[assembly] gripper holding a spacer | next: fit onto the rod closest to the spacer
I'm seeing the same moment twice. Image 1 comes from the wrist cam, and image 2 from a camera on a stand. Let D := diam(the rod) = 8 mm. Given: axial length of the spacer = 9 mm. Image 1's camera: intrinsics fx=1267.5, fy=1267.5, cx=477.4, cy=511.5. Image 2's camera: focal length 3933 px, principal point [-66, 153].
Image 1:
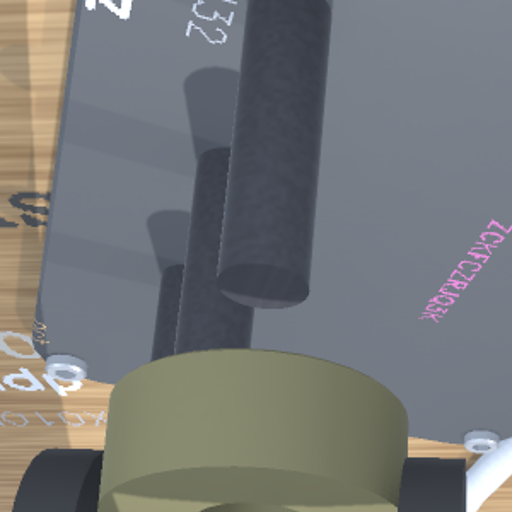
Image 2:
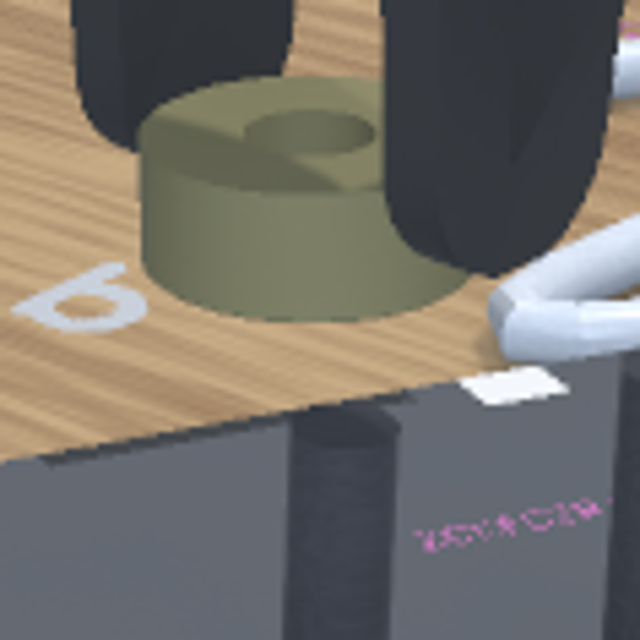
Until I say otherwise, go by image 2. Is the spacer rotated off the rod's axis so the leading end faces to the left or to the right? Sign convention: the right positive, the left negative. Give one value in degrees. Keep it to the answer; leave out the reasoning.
+2
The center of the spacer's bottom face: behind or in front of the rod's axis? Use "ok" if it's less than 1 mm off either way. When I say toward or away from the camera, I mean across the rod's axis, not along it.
In front
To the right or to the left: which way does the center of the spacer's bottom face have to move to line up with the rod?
Right
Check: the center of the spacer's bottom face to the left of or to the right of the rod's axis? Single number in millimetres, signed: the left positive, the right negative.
+2.9
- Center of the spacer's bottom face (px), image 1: [261, 414]
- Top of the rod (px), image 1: [263, 287]
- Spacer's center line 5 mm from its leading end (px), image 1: [257, 472]
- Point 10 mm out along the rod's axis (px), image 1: [252, 392]
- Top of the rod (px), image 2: [344, 425]
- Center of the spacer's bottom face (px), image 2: [310, 259]
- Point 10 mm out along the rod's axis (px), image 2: [350, 296]
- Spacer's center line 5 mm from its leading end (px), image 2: [310, 191]
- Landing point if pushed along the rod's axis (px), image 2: [303, 431]
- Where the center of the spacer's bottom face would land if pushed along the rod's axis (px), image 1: [274, 271]
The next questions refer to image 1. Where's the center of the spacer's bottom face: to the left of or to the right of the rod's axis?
Right
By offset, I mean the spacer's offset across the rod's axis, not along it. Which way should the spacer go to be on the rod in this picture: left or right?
left
